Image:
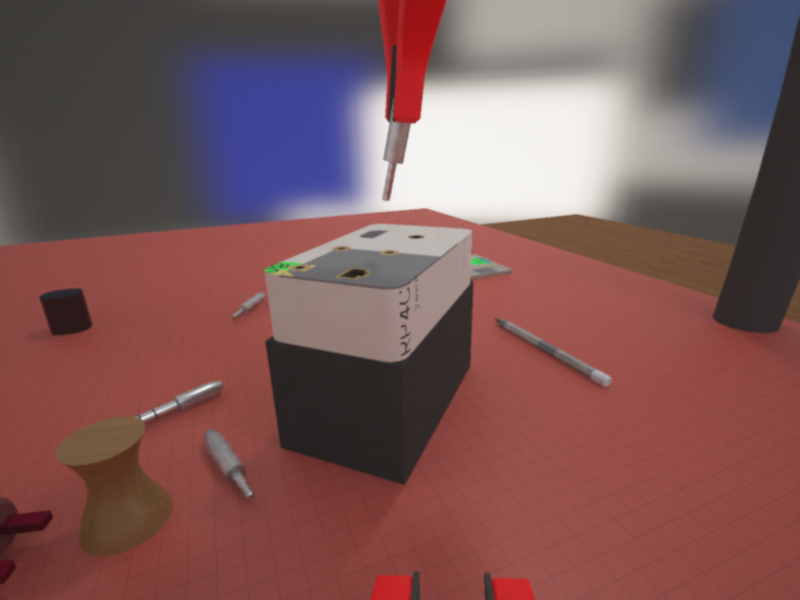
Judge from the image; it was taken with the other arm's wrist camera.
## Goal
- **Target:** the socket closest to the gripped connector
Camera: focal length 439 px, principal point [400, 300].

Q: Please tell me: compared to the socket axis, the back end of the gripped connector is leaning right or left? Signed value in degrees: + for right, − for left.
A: 12
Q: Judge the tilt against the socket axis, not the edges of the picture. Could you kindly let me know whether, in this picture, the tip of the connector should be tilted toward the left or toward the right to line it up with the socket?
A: The tip should be tilted toward the right.
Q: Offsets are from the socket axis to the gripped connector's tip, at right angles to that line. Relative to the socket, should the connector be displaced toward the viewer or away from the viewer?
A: Away from the viewer
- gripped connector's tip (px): [385, 200]
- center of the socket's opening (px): [389, 252]
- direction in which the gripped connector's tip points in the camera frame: [-0.20, 0.89, 0.42]
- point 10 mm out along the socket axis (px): [388, 232]
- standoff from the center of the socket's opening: 26 mm
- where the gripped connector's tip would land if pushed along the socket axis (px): [387, 254]
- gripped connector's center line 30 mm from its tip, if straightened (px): [383, 132]
